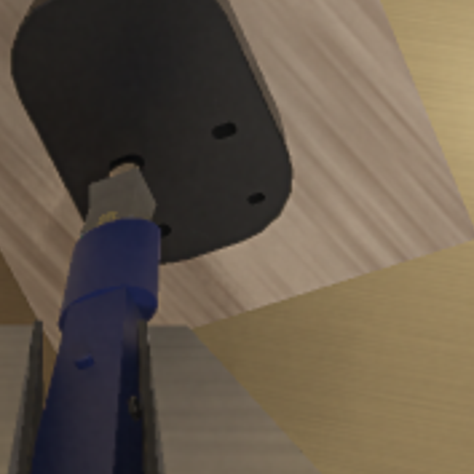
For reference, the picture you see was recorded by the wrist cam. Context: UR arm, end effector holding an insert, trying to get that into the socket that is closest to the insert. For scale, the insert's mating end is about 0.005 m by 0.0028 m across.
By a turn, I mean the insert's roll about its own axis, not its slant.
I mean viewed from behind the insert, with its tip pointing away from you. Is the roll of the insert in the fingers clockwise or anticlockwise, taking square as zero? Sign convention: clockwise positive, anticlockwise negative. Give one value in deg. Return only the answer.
-25

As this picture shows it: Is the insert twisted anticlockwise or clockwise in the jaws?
anticlockwise

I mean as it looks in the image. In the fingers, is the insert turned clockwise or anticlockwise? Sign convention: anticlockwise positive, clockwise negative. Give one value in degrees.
25

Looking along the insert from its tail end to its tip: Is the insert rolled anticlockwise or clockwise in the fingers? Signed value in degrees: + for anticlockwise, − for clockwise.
25
